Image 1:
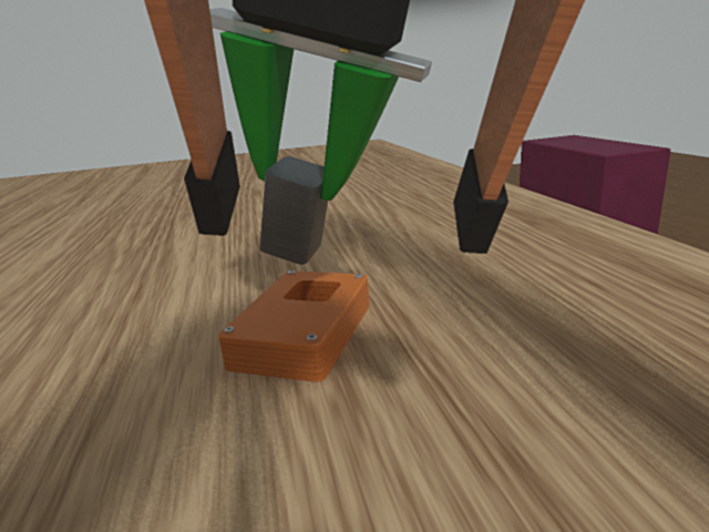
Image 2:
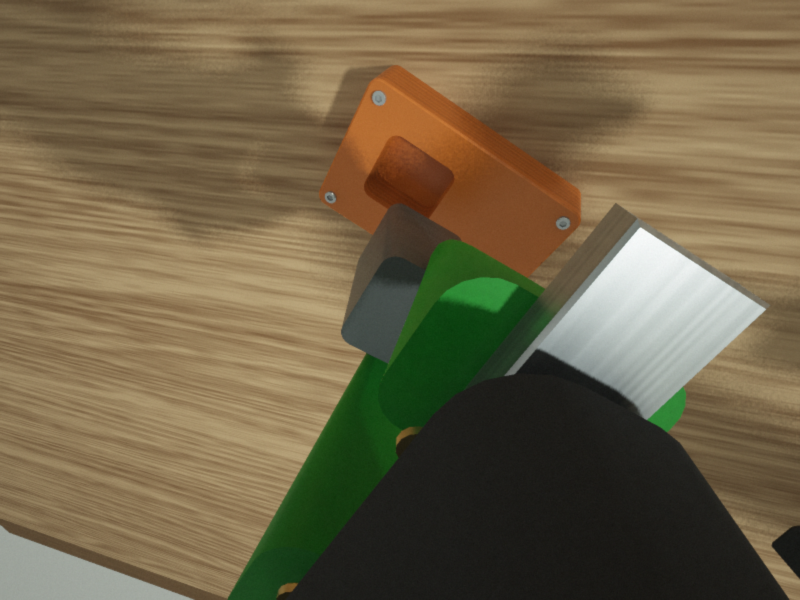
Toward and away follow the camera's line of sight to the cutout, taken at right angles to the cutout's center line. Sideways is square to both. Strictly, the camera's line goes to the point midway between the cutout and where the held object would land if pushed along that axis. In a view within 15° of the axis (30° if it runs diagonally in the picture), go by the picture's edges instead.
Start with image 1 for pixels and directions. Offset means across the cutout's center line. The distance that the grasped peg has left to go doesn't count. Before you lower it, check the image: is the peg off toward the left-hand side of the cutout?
Yes
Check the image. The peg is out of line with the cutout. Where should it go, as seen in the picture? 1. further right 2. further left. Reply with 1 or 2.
1
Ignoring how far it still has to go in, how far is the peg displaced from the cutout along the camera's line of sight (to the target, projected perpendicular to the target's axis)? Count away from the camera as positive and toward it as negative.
-10.7 mm
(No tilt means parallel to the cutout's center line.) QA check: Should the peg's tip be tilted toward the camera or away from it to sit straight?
The tip should be tilted 15° toward the camera.
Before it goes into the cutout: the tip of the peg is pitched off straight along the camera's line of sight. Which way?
Away from the lens
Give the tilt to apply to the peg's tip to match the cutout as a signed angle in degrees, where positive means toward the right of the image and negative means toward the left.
+12°
